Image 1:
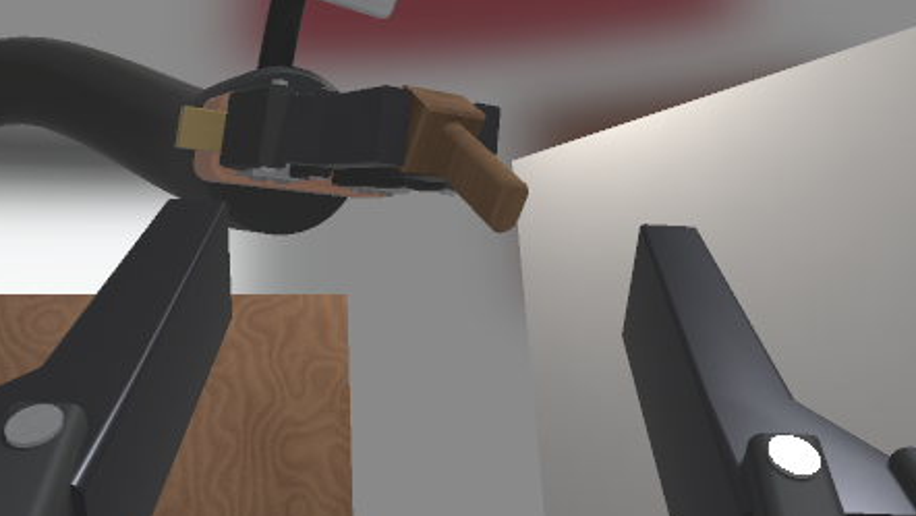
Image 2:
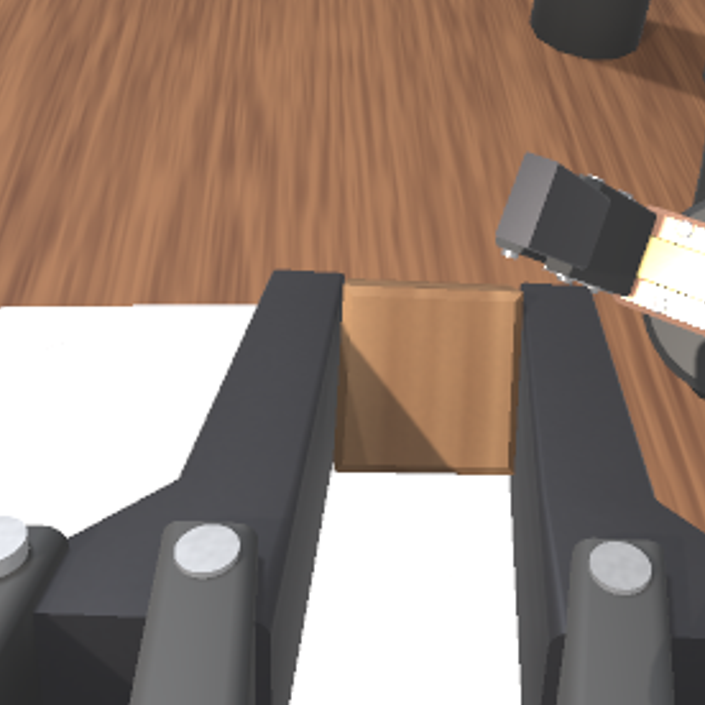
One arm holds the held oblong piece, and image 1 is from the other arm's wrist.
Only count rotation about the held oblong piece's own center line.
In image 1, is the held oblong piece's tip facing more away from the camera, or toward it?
toward
